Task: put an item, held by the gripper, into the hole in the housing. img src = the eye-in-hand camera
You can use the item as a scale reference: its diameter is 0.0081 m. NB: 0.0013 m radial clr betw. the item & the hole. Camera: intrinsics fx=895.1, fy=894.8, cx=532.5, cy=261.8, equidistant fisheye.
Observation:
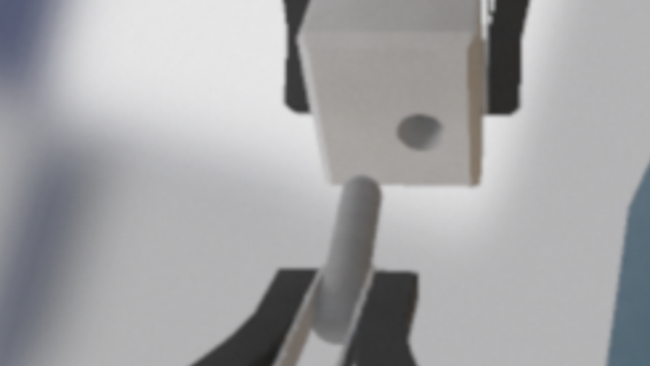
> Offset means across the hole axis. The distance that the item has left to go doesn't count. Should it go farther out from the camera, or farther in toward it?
Farther out from the camera, 7.3 mm.

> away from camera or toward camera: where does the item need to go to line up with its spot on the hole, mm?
away from camera, 7.3 mm

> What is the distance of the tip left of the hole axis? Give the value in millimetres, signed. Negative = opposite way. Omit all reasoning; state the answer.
9.6

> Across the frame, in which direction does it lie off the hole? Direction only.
left
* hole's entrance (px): (421, 133)
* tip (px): (364, 181)
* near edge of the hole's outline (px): (424, 114)
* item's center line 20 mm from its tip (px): (348, 264)
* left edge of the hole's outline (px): (396, 129)
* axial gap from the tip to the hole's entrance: 23.8 mm
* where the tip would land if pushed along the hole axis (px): (380, 99)
